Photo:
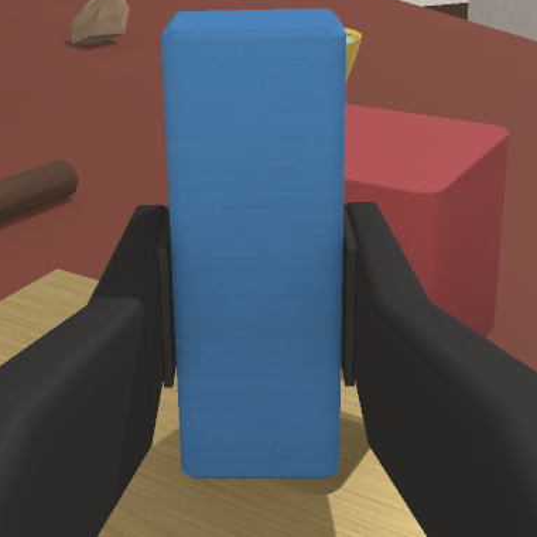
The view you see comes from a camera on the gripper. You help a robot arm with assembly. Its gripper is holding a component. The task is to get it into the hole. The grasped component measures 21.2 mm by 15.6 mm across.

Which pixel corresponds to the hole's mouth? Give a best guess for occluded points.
[281, 434]

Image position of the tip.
[259, 446]

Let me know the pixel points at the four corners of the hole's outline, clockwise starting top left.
[180, 441], [244, 382], [381, 426], [328, 497]

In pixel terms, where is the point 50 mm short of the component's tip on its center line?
[254, 101]

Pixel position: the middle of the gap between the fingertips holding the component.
[256, 267]

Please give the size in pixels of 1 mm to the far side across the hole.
4.3

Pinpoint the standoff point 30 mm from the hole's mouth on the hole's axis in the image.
[280, 243]

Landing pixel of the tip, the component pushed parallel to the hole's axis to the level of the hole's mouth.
[259, 448]

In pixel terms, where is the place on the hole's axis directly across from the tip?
[281, 432]

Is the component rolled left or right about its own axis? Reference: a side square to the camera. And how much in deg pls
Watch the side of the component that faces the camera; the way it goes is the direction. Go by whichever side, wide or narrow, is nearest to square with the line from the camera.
0°

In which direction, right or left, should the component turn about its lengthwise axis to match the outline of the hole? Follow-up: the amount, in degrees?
left, 31°

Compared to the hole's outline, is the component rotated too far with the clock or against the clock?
against

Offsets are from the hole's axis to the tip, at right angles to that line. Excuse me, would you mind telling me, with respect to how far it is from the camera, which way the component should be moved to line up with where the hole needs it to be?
Farther from the camera

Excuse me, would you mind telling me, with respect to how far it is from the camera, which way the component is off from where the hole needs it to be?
Too near the camera
